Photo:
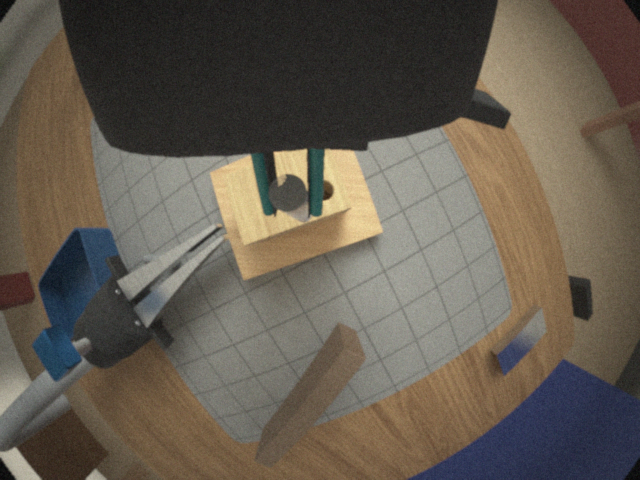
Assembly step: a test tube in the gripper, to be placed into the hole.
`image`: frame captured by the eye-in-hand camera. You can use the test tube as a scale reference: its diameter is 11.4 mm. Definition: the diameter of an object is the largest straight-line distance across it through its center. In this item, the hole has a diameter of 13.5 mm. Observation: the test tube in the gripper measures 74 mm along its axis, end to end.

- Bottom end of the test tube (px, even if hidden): (303, 213)
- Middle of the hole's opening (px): (323, 190)
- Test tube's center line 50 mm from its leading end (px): (295, 202)
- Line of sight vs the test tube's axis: 6°
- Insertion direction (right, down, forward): [0.00, -0.03, 1.00]
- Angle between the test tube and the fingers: 38°
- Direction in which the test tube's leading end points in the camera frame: [0.00, -0.03, 1.00]
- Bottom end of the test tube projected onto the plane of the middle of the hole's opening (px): (304, 214)
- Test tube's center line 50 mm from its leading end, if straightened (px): (295, 202)
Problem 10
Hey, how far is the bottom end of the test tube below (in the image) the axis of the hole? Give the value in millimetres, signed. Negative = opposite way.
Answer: 16
